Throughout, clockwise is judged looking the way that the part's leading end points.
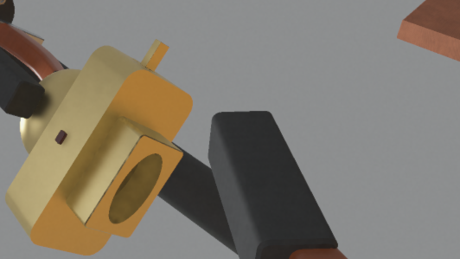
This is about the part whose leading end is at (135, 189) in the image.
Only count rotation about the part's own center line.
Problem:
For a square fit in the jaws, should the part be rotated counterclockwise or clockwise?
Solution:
Clockwise
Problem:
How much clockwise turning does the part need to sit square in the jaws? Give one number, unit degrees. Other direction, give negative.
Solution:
3
